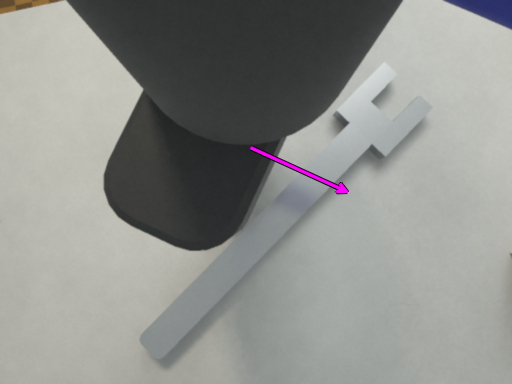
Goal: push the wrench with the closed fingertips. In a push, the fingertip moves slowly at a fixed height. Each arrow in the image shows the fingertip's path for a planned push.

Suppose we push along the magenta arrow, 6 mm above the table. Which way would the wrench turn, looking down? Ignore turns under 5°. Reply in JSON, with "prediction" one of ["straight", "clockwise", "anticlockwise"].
{"prediction": "clockwise"}
